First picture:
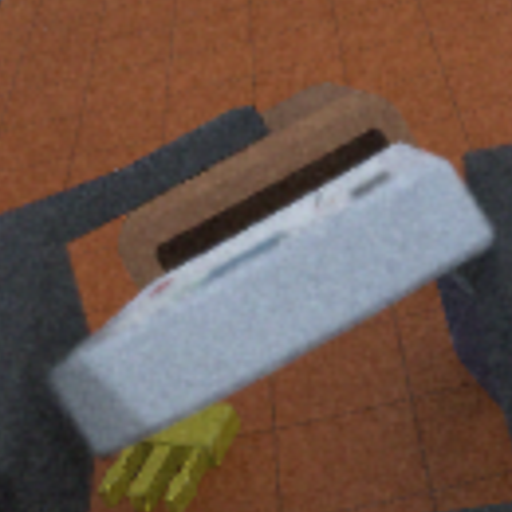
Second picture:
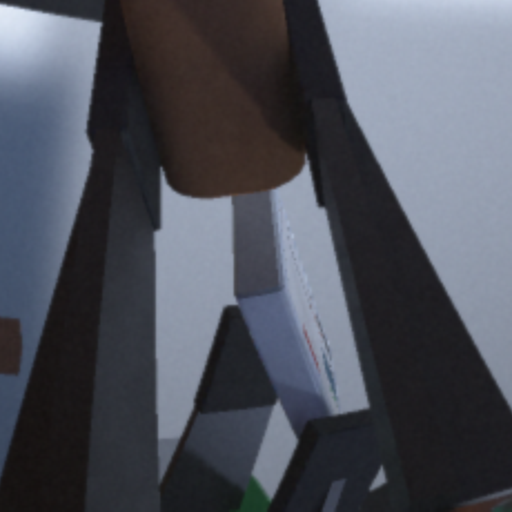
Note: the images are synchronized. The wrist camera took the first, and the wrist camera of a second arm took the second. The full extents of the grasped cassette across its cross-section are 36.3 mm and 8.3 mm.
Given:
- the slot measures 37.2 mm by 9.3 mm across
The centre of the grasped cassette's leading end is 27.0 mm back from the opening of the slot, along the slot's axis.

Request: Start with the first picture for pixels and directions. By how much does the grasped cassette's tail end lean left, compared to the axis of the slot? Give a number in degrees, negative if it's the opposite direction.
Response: 5.7
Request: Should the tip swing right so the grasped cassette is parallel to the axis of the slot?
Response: No
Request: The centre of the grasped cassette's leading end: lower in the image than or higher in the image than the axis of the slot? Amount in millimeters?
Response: Lower, 0.1 mm
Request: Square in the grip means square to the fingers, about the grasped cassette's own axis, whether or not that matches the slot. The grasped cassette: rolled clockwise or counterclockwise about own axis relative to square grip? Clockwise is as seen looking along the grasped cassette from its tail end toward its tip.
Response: Counterclockwise
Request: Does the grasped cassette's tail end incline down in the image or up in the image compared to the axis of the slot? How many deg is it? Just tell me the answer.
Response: Up, 2.9°
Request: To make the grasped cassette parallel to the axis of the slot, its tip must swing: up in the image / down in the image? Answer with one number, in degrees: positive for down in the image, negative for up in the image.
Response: -2.9
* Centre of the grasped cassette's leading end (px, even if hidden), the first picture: [292, 242]
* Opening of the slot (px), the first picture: [281, 215]
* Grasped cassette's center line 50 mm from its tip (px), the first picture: [274, 294]
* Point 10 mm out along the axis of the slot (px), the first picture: [285, 224]
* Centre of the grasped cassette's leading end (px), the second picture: [254, 225]
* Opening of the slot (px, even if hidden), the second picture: [230, 112]
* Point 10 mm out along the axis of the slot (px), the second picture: [239, 157]
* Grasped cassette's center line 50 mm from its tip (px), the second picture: [310, 377]
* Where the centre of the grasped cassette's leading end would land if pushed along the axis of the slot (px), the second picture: [230, 113]
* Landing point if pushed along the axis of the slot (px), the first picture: [279, 215]
